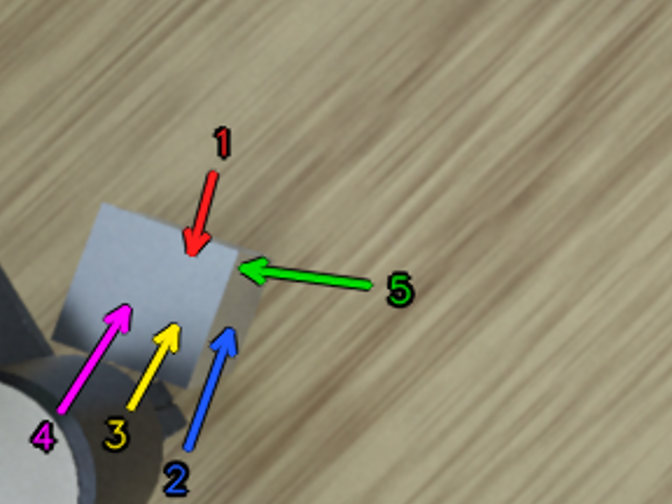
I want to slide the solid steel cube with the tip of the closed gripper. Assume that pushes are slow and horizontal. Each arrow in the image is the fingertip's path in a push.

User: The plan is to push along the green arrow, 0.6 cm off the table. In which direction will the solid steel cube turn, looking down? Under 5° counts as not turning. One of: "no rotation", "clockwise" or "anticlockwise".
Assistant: anticlockwise
